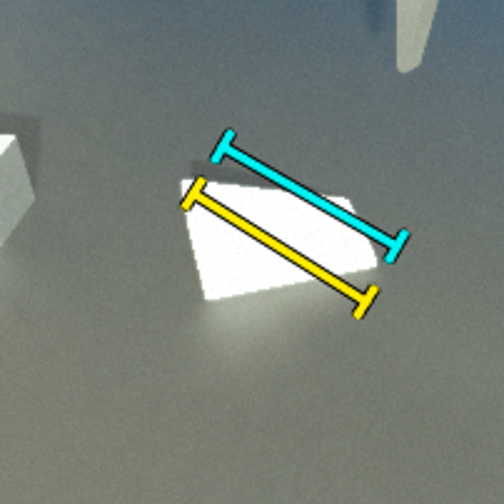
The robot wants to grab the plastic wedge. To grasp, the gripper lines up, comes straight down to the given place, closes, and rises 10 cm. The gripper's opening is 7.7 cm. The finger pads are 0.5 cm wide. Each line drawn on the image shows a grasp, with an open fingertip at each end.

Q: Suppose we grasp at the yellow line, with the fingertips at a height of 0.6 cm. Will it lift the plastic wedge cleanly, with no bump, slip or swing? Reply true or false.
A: true
